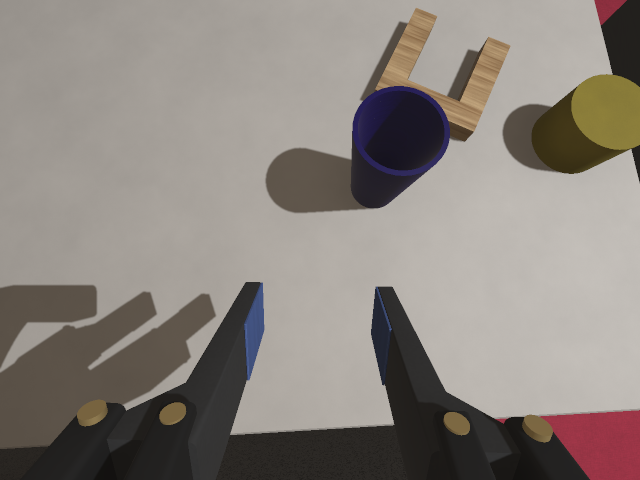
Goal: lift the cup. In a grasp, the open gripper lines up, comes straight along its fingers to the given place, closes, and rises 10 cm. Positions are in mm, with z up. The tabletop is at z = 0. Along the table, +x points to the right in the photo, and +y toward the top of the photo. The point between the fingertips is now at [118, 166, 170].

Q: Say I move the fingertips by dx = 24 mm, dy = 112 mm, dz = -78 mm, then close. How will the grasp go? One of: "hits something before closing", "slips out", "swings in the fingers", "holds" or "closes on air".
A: holds

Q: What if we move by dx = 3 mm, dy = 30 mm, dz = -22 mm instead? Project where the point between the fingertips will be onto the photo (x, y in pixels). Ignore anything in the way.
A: [325, 241]

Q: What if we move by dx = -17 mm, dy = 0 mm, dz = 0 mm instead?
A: [273, 308]

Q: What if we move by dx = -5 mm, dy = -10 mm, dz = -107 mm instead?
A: [312, 319]

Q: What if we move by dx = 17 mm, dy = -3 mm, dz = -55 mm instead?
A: [349, 310]

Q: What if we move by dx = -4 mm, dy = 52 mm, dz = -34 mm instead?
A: [310, 201]

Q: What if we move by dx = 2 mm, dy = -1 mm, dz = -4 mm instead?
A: [324, 312]

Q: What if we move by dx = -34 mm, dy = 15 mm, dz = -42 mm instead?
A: [252, 277]

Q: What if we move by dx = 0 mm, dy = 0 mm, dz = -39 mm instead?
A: [318, 306]
